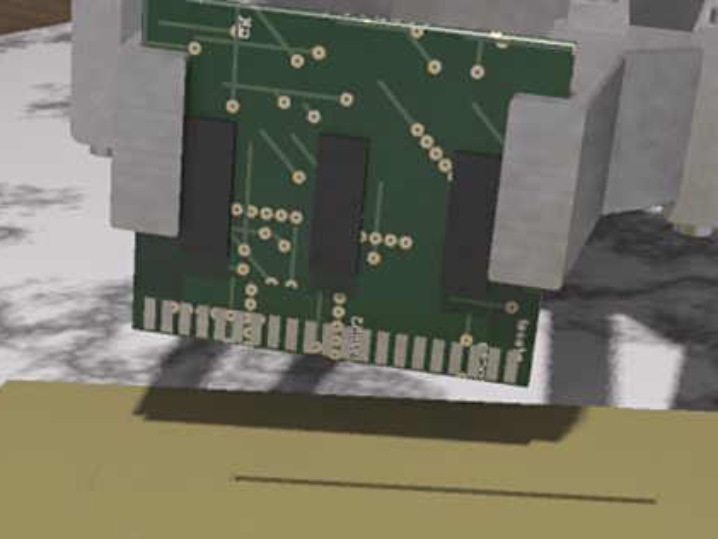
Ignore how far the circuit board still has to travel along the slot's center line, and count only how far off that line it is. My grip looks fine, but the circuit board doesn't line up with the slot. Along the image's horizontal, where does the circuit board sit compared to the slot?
To the left of it.
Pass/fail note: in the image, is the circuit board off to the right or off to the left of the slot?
Off to the left
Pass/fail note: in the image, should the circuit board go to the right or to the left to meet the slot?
To the right
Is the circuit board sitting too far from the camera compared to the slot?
Yes
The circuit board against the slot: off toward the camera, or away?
away
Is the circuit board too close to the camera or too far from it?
Too far
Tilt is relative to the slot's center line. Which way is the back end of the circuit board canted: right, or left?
It's canted right.
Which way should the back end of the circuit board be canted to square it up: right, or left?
It should be canted left.
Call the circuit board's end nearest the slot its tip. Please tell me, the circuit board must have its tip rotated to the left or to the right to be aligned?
To the right.
